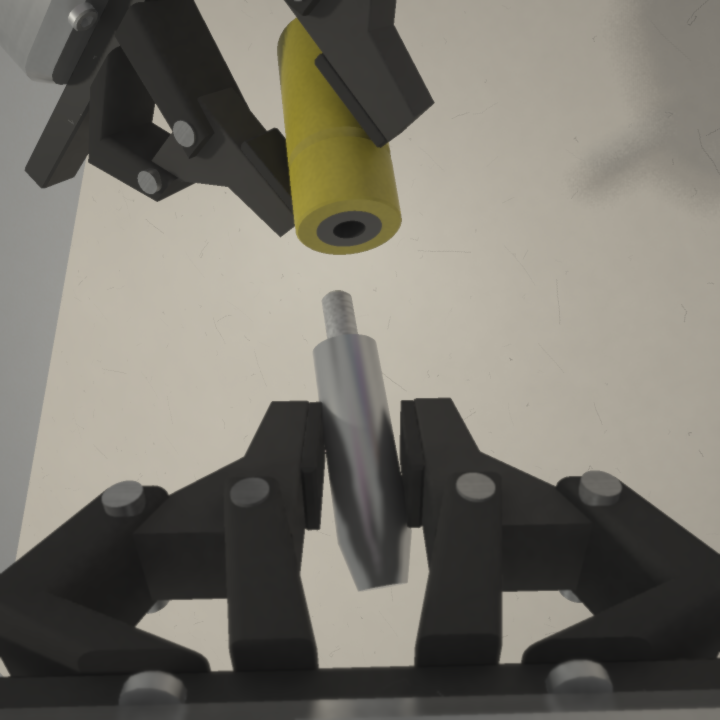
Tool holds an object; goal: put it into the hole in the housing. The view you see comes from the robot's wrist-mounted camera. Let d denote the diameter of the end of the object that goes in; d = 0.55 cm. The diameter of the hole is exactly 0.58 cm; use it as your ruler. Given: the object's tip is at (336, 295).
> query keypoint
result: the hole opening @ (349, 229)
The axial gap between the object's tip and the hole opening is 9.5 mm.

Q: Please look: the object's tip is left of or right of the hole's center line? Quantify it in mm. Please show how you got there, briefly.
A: Tip at (336, 295), hole at (349, 229)
Gap along the axis ≈ 9.5 mm
Pushed straight in, it lands at (330, 249)
Its miss has a component of 21.4 px left
Scale that way ≈ 5.51 px/mm
Offset = 21.4 / 5.51 = 3.9 mm
Answer: 3.9 mm left
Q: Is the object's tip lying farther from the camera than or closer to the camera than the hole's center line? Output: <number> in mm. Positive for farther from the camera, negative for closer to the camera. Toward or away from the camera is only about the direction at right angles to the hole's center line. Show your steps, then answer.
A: Tip at (336, 295), hole at (349, 229)
Gap along the axis ≈ 9.5 mm
Pushed straight in, it lands at (330, 249)
Its miss has a component of 17.5 px farther from the camera
Scale that way ≈ 2.82 px/mm
Offset = 17.5 / 2.82 = 6.2 mm
Answer: 6.2
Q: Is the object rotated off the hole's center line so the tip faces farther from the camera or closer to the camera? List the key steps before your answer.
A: Tip at (336, 295)
30 mm back along its center line: (361, 455)
If it were straight, that would be at (356, 461)
The difference has a component of 3.0 px closer to the camera
At about 0.81 px/mm, that's 3.0 / 0.81 = 3.7 mm
Its rear end leans asin(3.7 / 30) = 7° that way, so its tip points farther from the camera
Answer: farther
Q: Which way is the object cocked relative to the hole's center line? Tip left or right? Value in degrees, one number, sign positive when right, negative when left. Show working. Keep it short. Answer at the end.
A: Tip at (336, 295)
30 mm back along its center line: (361, 455)
If it were straight, that would be at (356, 461)
The difference has a component of 6.1 px right
At about 6.17 px/mm, that's 6.1 / 6.17 = 1.0 mm
Its rear end leans asin(1.0 / 30) = 2° that way, so its tip points left
Answer: -2
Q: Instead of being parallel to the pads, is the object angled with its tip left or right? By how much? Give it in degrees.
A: 8° left
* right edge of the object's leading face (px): (346, 294)
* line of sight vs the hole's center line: 59°
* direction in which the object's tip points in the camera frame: [-0.16, -0.90, 0.42]
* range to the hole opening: 9.9 cm
